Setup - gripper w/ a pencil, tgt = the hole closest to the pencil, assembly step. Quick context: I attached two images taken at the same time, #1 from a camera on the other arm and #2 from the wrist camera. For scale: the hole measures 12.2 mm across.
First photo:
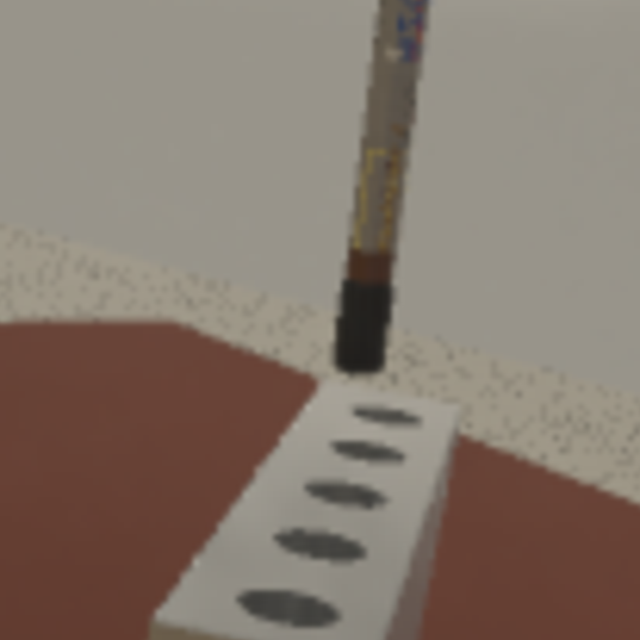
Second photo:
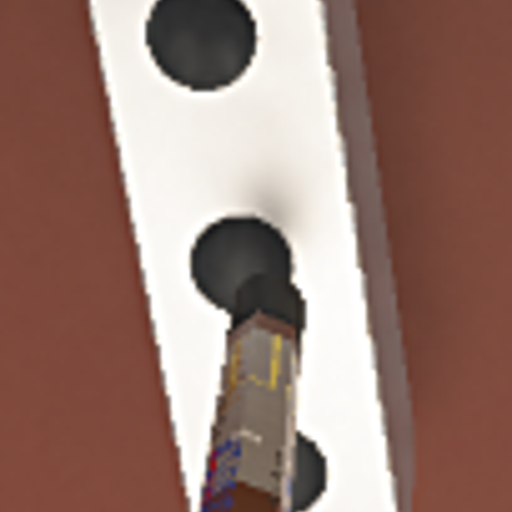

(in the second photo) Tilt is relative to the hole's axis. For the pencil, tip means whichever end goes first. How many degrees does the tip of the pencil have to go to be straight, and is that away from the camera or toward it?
4°, toward the camera
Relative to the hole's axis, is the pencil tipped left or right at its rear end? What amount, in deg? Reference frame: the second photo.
Right, 1°
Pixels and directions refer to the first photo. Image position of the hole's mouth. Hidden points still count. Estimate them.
[368, 451]
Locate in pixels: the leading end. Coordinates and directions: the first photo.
[357, 371]
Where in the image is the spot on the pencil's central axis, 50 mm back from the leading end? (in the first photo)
[399, 43]
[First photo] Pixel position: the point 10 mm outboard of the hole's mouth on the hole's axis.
[379, 390]
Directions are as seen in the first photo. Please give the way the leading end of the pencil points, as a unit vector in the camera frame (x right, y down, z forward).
[-0.09, 0.94, 0.32]
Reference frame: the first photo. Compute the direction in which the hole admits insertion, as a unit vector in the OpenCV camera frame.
[-0.14, 0.95, 0.27]
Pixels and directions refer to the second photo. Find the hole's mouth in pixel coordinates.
[241, 265]
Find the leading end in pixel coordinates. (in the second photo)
[269, 305]
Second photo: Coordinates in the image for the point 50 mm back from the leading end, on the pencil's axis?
[248, 480]
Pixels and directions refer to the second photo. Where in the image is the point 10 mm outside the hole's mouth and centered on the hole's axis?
[235, 298]
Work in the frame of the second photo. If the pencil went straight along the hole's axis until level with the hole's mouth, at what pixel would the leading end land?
[276, 265]
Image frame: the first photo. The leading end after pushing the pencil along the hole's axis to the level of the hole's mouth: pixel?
[343, 446]
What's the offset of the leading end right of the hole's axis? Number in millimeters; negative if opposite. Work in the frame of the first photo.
-3.8
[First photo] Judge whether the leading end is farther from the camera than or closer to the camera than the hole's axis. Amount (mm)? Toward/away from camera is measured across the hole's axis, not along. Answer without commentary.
Farther, 0.8 mm
